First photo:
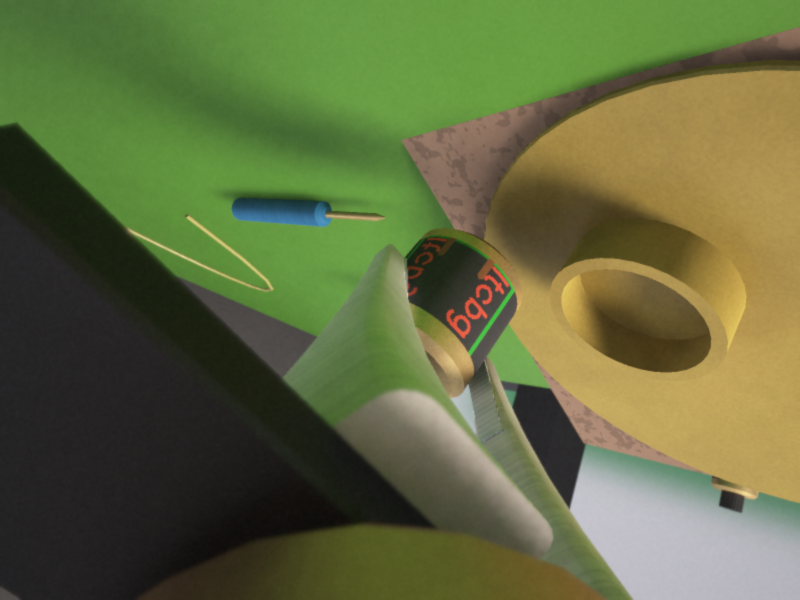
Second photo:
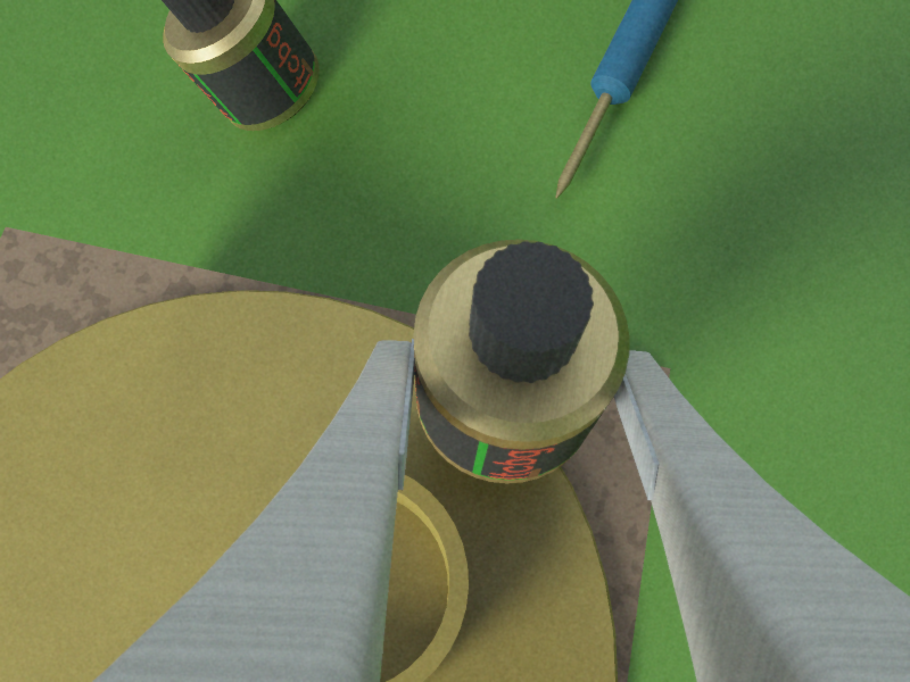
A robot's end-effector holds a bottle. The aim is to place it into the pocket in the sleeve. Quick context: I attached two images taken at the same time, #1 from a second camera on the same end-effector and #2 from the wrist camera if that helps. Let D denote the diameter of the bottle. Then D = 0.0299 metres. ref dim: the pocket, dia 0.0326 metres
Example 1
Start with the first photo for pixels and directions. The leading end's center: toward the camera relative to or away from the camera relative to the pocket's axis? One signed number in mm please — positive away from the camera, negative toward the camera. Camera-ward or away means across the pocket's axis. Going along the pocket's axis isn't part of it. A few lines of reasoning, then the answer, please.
Leading end at [472, 269], pocket at [630, 323]
Gap along the axis ≈ 2.0 mm
Pushed straight in, it lands at [476, 263]
Its miss has a component of 27.9 px away from the camera
Scale that way ≈ 2.49 px/mm
Offset = 27.9 / 2.49 = 11.2 mm
Answer: 11.2

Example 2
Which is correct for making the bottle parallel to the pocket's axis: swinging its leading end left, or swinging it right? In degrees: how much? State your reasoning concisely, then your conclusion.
Leading end at [472, 269]
20 mm back along its center line: [429, 326]
If it were straight, that would be at [429, 326]
The difference has a component of 0.0 px right
At about 4.2 px/mm, that's 0.0 / 4.2 = 0.0 mm
Its rear end leans asin(0.0 / 20) = 0° that way
Answer: 0°
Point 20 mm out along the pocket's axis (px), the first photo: [594, 392]
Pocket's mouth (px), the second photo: [346, 581]
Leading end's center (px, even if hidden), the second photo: [504, 398]
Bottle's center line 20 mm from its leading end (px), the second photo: [515, 358]
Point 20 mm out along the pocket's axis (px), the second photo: [334, 566]
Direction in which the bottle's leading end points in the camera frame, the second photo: [-0.03, 0.35, 0.94]
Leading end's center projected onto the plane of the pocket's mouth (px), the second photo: [503, 401]
